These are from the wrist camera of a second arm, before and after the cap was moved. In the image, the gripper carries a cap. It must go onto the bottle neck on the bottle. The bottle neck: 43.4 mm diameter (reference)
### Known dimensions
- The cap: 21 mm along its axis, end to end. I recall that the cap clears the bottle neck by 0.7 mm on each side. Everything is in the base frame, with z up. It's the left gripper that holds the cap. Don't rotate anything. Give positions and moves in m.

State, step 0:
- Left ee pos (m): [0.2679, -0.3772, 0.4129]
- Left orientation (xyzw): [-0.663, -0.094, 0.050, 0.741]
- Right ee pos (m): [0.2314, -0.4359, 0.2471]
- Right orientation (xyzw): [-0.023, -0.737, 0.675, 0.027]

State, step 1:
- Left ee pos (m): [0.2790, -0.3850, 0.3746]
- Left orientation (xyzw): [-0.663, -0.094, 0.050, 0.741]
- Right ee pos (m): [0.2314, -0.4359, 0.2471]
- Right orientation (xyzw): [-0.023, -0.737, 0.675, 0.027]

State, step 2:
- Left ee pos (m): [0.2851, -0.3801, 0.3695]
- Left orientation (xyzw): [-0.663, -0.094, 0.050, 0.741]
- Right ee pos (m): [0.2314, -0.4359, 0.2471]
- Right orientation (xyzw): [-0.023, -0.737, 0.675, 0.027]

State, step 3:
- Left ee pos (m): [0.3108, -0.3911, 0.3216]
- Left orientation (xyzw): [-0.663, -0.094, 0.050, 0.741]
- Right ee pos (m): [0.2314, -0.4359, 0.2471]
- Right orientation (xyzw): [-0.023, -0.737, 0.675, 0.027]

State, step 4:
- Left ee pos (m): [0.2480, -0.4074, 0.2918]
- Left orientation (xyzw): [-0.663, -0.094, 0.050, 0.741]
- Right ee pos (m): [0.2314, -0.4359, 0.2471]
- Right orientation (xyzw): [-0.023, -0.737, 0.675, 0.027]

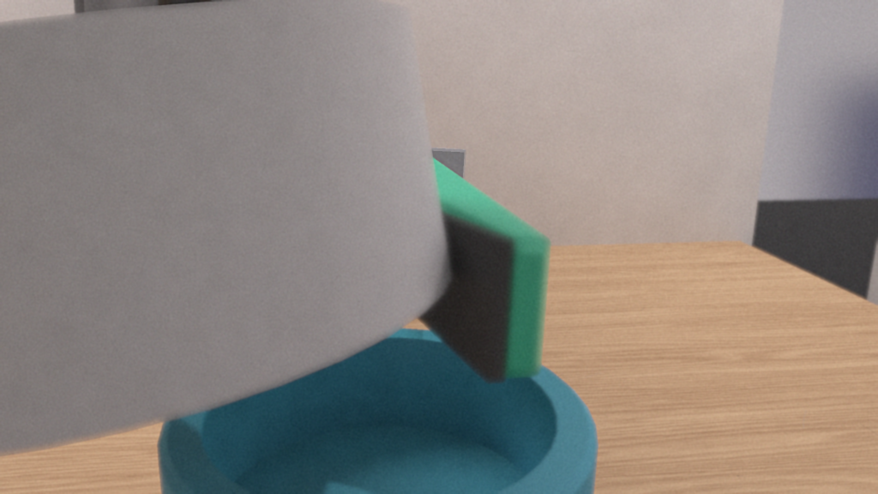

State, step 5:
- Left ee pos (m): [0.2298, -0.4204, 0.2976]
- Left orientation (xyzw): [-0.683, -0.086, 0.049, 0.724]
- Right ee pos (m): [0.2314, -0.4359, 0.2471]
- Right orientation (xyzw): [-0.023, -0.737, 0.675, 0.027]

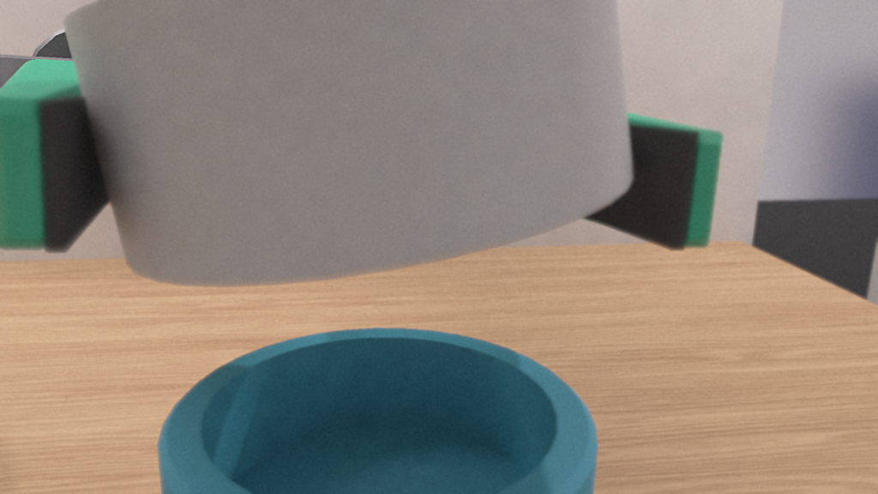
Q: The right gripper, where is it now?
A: [0.2314, -0.4359, 0.2471]
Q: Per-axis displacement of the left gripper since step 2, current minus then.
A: [-0.0553, -0.0403, -0.0719]
